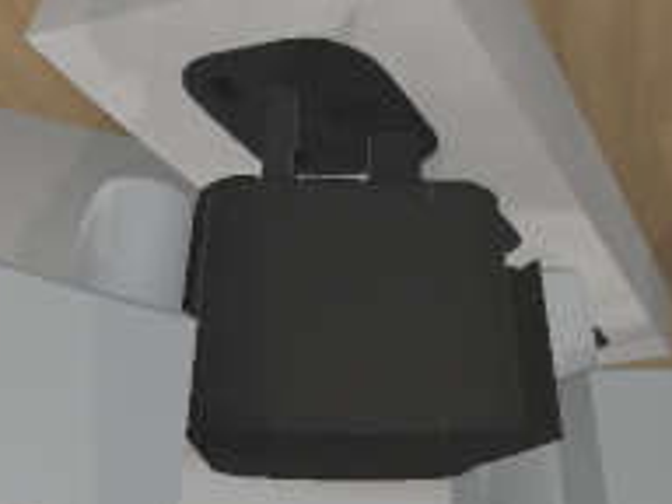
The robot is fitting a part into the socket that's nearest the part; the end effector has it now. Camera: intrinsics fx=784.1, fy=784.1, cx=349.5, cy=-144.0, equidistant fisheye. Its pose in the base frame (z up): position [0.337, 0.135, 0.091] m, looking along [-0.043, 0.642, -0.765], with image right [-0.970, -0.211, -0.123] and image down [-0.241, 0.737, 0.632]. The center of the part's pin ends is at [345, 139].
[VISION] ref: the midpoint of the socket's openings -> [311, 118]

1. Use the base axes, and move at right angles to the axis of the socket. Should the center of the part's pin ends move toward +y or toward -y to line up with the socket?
+y
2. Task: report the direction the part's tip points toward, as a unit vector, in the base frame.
[0.11, 0.08, -0.99]
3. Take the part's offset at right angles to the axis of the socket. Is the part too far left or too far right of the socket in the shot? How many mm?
Right, 5.8 mm
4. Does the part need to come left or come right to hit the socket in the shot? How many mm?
Left, 5.8 mm
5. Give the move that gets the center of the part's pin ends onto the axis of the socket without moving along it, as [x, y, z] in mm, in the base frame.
[5.6, 2.2, 0.0]
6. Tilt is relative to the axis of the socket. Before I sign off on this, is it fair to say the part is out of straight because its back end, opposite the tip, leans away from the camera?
No
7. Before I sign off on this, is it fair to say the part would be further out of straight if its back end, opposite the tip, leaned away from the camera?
No
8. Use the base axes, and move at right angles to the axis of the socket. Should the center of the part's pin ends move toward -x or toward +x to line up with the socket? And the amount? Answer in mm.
+x, 5.6 mm
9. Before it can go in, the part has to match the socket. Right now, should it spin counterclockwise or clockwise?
counterclockwise
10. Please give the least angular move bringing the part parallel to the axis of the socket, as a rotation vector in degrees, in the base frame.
[-5, 6, 0]
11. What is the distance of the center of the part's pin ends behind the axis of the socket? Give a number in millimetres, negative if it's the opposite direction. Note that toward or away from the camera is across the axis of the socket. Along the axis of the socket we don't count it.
-1.6
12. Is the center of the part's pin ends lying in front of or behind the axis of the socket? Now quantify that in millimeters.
in front, 1.6 mm
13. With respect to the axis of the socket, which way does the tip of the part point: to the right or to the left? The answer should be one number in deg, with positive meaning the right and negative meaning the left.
-6.7
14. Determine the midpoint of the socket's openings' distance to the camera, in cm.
12.9 cm
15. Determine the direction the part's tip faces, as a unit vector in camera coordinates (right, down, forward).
[0.00, -0.59, 0.81]
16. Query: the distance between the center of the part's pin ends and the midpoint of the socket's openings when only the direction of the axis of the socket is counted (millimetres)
3.8 mm
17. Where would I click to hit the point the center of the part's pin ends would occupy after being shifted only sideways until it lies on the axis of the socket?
[308, 138]
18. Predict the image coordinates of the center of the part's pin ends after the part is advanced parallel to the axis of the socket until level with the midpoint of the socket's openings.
[348, 119]
